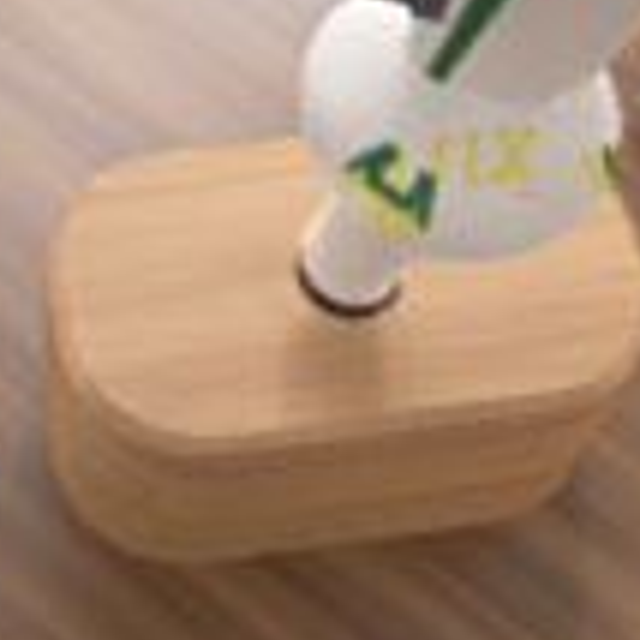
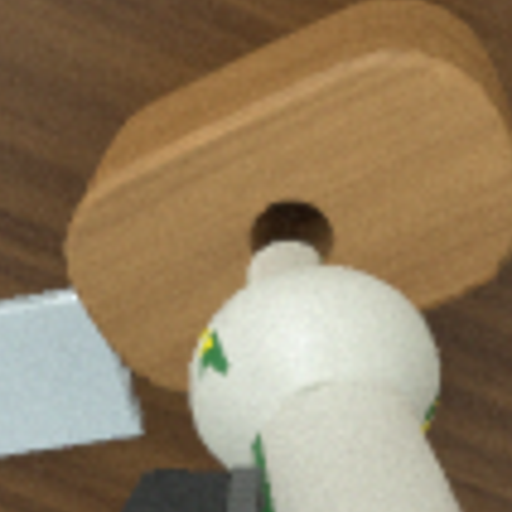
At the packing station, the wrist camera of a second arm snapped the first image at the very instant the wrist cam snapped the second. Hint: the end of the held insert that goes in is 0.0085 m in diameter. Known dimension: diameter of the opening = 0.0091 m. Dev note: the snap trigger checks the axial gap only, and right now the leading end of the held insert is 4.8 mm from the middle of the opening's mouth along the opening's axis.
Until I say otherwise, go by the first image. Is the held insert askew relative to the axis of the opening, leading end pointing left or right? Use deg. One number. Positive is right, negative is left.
-11

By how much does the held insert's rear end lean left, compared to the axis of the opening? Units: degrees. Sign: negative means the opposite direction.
-11

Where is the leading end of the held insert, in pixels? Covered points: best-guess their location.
(348, 262)

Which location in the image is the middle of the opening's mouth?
(349, 272)

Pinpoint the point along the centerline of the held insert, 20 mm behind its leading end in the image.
(440, 136)

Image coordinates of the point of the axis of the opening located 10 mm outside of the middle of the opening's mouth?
(368, 208)

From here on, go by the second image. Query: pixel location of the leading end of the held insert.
(285, 275)

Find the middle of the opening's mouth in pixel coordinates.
(291, 239)

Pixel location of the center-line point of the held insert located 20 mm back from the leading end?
(310, 367)

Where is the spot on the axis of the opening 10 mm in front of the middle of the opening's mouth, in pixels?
(285, 279)

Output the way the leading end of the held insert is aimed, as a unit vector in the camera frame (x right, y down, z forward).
[-0.20, -0.51, 0.84]

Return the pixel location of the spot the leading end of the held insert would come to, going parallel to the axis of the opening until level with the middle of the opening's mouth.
(288, 256)

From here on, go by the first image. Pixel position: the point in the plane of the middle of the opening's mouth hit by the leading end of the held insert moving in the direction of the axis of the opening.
(339, 291)
